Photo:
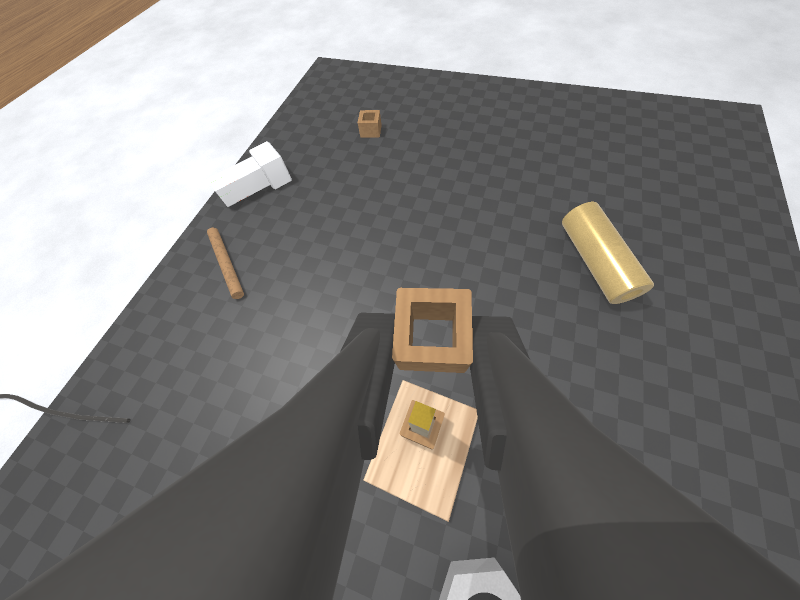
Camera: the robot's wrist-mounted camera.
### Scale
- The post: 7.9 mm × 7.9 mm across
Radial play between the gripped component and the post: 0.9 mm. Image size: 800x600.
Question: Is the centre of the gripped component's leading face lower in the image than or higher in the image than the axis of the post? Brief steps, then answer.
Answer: Leading end at (432, 338), post at (422, 415)
Gap along the axis ≈ 45.5 mm
Pushed straight on, it lands at (429, 378)
Its miss has a component of 37.1 px up in the image
Scale that way ≈ 2.77 px/mm
Offset = 37.1 / 2.77 = 13.4 mm
Final answer: Higher
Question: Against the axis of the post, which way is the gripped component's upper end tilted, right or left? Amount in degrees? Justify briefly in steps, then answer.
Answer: Leading end at (432, 338)
10 mm back along its center line: (432, 327)
If it were straight, that would be at (433, 323)
The difference has a component of 1.1 px left
At about 4.52 px/mm, that's 1.1 / 4.52 = 0.2 mm
Its upper end leans asin(0.2 / 10) = 1° that way, so its leading end points right
Final answer: Left, 1°
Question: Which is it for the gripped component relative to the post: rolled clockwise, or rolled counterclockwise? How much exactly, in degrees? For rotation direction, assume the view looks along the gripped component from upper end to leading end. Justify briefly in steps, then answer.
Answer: Across its leading end, its midline runs from (399, 337) to (465, 339)
Matched to the post, that would run from (402, 327) to (464, 349)
So it's rolled about 18° counterclockwise
Final answer: Counterclockwise, 18°
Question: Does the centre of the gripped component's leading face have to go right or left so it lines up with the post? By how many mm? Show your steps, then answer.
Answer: Leading end at (432, 338), post at (422, 415)
Gap along the axis ≈ 45.5 mm
Pushed straight on, it lands at (429, 378)
Its miss has a component of 8.6 px right
Scale that way ≈ 2.69 px/mm
Offset = 8.6 / 2.69 = 3.2 mm
Final answer: Left, 3.2 mm
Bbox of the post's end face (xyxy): [407, 400, 436, 430]
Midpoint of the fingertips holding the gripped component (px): (432, 328)
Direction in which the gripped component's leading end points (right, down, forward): [0.09, 0.36, 0.93]
